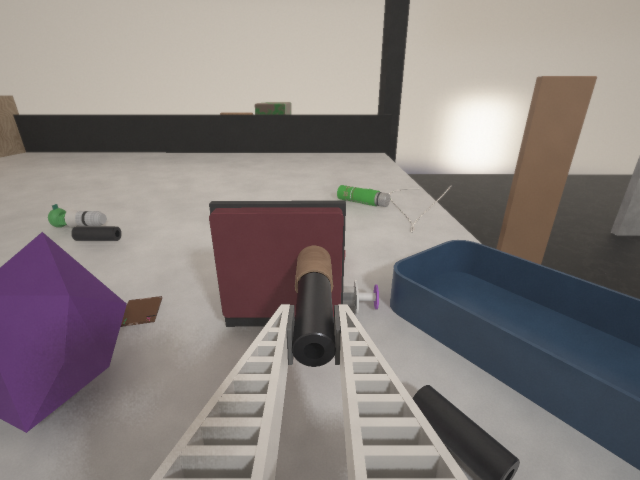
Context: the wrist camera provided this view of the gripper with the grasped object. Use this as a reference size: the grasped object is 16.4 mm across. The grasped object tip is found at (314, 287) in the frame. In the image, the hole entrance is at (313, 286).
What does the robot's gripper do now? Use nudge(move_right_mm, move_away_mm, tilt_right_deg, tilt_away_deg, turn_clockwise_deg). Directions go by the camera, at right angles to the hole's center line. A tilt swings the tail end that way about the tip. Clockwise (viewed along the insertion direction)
nudge(-0.2, 4.5, 0, 0, 0)
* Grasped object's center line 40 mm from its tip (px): (314, 341)
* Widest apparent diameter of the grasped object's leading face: 33 px
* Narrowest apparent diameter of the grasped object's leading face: 28 px
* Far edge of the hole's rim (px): (313, 300)
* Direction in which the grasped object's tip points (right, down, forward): [-0.01, -0.40, 0.92]
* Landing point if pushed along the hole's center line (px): (314, 279)
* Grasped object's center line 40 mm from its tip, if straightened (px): (314, 341)
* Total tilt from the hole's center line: 0.0°
